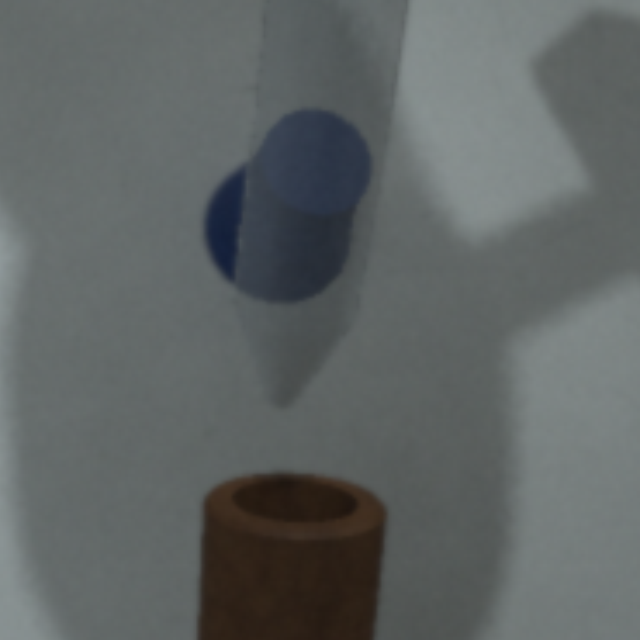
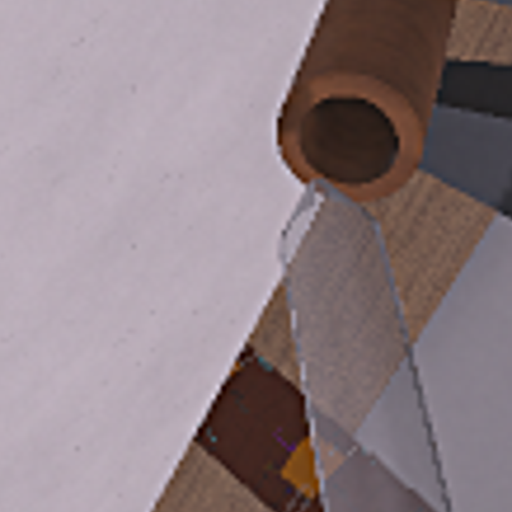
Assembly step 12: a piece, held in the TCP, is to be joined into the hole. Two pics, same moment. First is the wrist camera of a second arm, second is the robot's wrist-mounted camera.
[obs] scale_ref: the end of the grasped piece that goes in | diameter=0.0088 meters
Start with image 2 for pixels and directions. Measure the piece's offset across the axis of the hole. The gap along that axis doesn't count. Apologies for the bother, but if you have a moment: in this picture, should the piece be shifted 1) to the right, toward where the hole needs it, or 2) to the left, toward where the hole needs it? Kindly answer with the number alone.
1
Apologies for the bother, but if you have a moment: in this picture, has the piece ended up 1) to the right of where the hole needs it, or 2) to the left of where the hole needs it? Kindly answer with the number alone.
2
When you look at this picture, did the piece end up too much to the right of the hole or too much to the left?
left
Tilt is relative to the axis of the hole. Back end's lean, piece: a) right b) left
a
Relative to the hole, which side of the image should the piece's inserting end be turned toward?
Right
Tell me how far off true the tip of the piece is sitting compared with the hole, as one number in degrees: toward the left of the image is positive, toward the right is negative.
19°
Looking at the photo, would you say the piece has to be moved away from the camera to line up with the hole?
No
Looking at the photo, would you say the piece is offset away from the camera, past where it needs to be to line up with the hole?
Yes
